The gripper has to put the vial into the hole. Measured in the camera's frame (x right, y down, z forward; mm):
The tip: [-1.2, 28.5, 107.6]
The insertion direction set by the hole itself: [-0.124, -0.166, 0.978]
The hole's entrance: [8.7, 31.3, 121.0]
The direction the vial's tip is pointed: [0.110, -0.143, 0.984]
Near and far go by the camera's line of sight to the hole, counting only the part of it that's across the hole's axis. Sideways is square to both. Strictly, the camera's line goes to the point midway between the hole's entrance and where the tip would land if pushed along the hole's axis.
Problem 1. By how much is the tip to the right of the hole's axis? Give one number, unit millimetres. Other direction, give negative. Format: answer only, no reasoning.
-9

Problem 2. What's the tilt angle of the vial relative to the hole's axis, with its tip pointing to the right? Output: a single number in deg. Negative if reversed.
12

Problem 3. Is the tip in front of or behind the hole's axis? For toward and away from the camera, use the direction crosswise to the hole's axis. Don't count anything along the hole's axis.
In front

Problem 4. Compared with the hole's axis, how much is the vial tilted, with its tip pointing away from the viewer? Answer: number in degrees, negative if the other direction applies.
6
